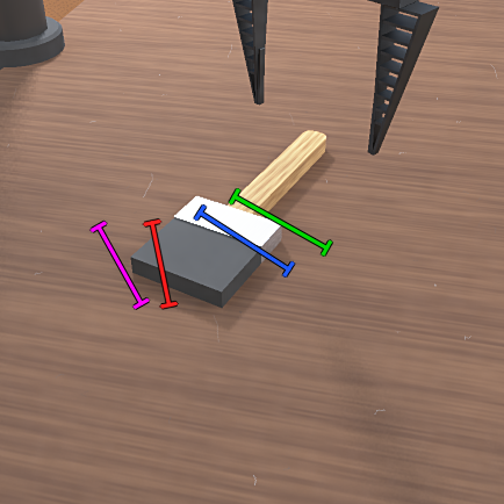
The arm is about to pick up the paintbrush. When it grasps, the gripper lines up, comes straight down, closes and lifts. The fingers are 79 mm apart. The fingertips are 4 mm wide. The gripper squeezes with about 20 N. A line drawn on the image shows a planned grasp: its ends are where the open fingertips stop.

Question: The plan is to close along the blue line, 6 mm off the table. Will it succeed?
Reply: No.
